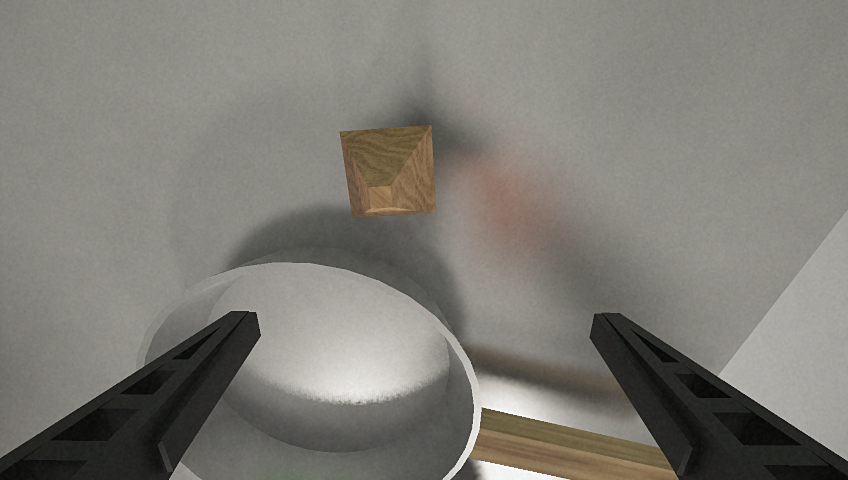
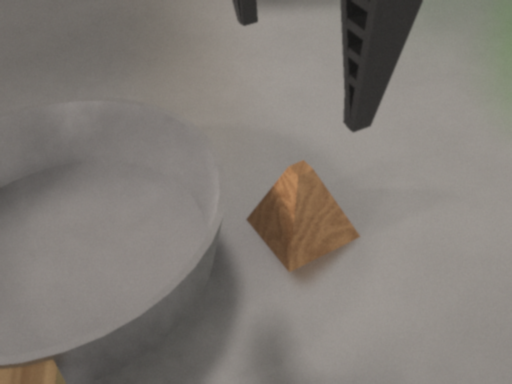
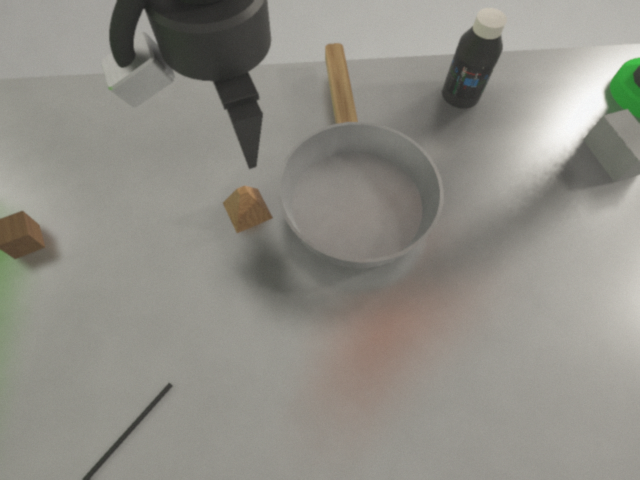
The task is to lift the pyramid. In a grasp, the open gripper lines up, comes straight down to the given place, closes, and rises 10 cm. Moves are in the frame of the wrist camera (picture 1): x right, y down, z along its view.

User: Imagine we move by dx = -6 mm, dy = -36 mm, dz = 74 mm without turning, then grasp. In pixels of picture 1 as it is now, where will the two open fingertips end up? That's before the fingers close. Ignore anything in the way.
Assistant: (322, 197) and (498, 198)

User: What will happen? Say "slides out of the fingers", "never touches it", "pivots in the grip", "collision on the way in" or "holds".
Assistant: holds
